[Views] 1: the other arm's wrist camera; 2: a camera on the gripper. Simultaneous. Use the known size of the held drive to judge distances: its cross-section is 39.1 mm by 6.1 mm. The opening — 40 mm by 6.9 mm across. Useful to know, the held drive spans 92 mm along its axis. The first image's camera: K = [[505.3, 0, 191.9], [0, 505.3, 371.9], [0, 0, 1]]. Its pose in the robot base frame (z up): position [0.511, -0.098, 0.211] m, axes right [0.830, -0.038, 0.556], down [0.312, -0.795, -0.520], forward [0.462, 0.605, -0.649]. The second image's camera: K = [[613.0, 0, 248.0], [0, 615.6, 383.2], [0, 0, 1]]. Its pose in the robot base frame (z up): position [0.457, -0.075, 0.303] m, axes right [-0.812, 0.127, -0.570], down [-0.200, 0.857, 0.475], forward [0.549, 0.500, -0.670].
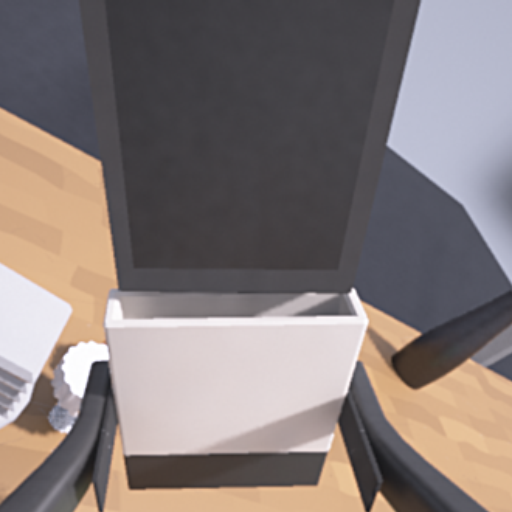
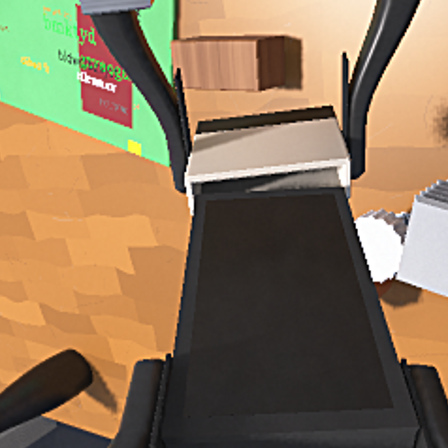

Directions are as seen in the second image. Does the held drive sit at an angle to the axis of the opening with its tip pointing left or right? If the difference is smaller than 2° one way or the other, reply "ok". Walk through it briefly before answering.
Tip at (269, 200)
50 mm back along its center line: (278, 301)
If it were straight, that would be at (273, 299)
The difference has a component of 4.1 px right
At about 4.88 px/mm, that's 4.1 / 4.88 = 0.8 mm
Its tail end leans asin(0.8 / 50) = 1° that way, so its tip points left
So: ok
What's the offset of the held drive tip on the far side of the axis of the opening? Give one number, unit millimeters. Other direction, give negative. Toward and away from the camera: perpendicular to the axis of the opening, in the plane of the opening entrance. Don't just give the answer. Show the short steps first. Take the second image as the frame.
The second image: tip at (269, 200), opening at (268, 188)
The first image: tip at (233, 285), opening at (233, 303)
Let g be the gap along the axis, d the offset away from the second image's camera, and s the offset to the right in the second image
s ≈ 0.1 mm
In the second image it looks 3.0 mm out along the axis: 0.37 g + 0.93 d = 3.0
In the first image it looks 3.2 mm out along the axis: 0.81 g + 0.58 d - 0.04 s = 3.2
Solving: g = 2.3 mm, d = 2.3 mm
So: 2.3
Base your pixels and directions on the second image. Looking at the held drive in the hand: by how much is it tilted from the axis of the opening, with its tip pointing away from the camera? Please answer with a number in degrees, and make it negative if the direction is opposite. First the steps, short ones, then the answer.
If it were straight, the held drive would be seen about 23° from end-on
It's seen about 24° from end-on
Its tail end leans 24 - 23 = 1° farther from the camera, so its tip points closer to the camera
So: -1
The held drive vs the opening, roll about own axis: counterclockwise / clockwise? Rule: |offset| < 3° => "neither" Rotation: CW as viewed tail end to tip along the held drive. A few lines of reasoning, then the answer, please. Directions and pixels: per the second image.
Across its tip, its midline runs from (199, 203) to (340, 196)
Matched to the opening, that would run from (200, 208) to (340, 191)
So it's rolled about 4° clockwise
So: clockwise
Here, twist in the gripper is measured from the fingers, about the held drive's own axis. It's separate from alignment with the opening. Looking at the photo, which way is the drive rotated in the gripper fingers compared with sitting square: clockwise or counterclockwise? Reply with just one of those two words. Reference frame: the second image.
counterclockwise
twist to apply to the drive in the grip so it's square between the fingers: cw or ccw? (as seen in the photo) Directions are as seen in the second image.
cw
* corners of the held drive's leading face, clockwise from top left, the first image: (126, 276), (341, 278), (346, 293), (123, 291)
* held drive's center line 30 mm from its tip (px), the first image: (242, 92)
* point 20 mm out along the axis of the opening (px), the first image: (241, 190)
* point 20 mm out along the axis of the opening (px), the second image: (269, 220)
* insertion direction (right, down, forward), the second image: [0.01, -0.64, 0.77]
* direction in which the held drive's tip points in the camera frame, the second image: [-0.01, -0.64, 0.76]
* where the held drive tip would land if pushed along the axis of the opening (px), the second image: (269, 196)
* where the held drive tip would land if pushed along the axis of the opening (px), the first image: (232, 295)
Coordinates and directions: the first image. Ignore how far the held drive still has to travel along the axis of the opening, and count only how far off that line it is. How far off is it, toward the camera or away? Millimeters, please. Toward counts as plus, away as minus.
-2.4 mm
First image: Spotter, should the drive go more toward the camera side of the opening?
Yes
